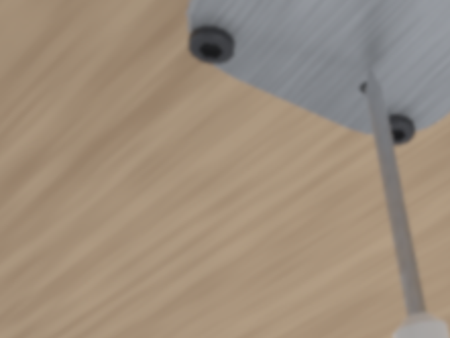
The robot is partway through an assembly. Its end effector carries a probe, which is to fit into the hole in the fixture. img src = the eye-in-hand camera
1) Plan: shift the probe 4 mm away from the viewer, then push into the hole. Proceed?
No. Tilt the probe's tail end 9° to the left and 9° toward the viewer, pivoting on its leading end. Then make that move, and push it straight in.
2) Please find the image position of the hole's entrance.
(370, 88)
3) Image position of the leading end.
(369, 69)
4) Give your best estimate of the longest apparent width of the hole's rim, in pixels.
22
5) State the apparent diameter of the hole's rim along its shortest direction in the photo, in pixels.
15
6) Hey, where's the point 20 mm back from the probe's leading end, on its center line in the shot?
(392, 188)
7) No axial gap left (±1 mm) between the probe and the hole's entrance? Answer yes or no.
yes
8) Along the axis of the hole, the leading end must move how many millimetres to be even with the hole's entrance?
0 mm
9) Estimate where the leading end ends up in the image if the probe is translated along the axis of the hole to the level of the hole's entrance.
(369, 68)
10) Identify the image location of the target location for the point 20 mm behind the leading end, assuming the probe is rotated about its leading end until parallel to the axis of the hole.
(370, 177)
